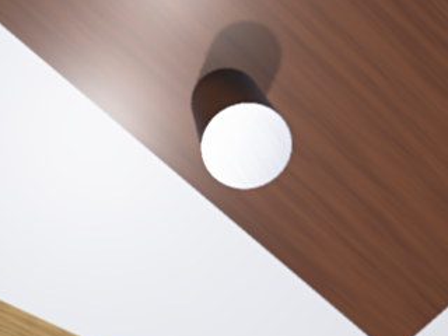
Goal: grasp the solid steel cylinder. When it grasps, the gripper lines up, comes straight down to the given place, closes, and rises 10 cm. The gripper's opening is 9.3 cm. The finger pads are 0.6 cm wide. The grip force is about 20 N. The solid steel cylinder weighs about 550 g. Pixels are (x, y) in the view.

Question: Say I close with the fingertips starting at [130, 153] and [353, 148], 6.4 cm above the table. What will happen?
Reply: It's held firmly, and lifts cleanly.
